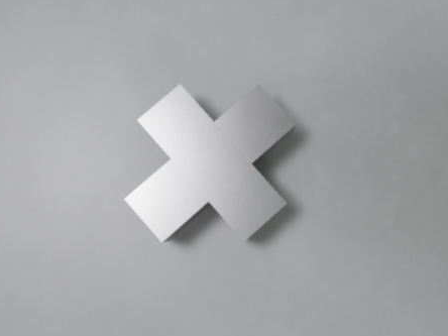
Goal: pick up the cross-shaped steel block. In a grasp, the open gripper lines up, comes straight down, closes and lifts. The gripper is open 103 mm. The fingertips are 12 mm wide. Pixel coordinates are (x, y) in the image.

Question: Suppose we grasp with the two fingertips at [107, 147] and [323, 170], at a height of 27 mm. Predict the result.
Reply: The fingers miss it, and close on air.
